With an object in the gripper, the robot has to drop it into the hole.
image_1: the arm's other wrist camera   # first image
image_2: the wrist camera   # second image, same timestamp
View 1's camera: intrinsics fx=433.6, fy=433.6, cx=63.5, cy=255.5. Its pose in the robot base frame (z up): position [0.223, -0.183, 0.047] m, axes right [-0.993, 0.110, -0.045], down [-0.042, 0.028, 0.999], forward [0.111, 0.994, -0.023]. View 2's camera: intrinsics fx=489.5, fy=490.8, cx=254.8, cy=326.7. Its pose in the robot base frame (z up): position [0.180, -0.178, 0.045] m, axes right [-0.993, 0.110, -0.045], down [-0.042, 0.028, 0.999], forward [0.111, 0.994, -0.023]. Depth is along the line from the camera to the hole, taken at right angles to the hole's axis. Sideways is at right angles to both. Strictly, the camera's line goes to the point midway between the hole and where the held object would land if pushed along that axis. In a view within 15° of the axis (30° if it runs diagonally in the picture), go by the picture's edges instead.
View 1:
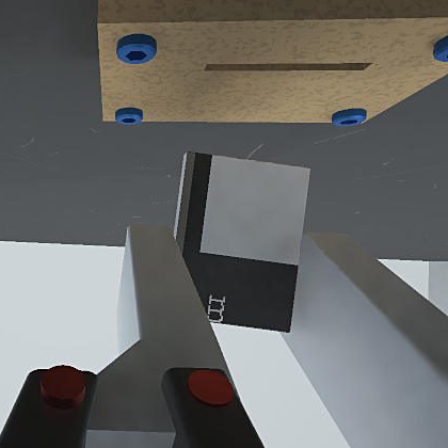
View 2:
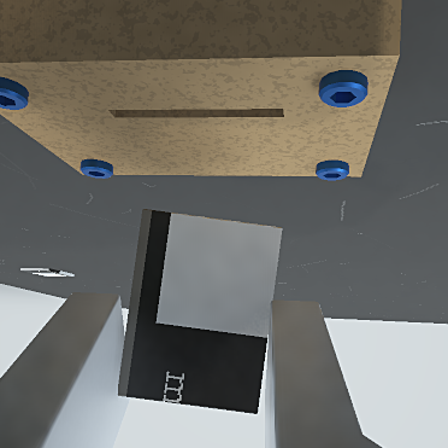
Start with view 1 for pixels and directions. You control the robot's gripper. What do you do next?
Tilt the object's rear end 5° right, pivoting on its leading end. Roll it 7° counterclockwise, as seen from its rear end. Move the object 5.6 mm right and 15.9 mm toward the camera. Then slide it straight in.
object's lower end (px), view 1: (246, 160)
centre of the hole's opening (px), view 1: (285, 67)
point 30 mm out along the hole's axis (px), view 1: (278, 258)
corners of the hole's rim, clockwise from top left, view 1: (206, 64), (372, 62), (363, 70), (203, 71)
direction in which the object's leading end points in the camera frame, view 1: [0.13, -0.99, 0.02]
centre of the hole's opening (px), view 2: (196, 113)
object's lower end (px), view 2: (213, 219)
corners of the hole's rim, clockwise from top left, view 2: (108, 110), (283, 108), (284, 117), (115, 117)
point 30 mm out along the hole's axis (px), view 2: (185, 330)
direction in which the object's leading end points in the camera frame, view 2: [0.13, -0.99, 0.02]
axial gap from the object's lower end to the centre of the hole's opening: 10.5 mm
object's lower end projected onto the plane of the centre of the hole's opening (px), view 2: (215, 158)
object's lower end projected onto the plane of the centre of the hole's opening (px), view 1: (248, 106)
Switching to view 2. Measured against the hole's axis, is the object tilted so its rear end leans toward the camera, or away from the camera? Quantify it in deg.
away, 1°
